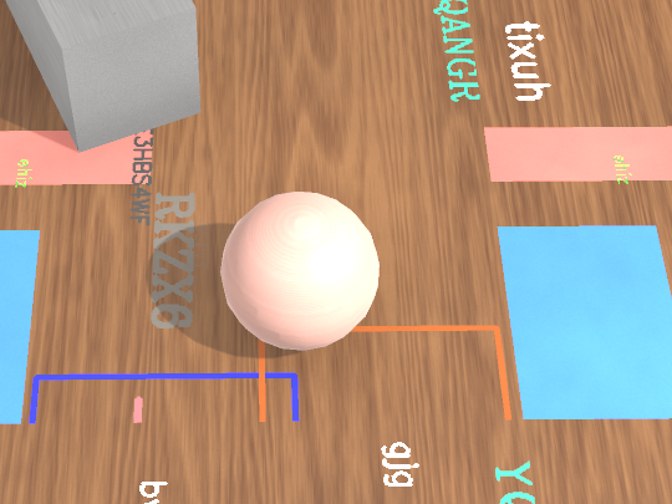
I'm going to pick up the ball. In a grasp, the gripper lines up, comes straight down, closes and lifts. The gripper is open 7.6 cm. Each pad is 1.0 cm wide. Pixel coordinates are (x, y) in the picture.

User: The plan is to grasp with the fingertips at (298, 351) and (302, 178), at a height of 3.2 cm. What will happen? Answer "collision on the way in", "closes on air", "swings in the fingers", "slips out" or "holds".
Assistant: holds
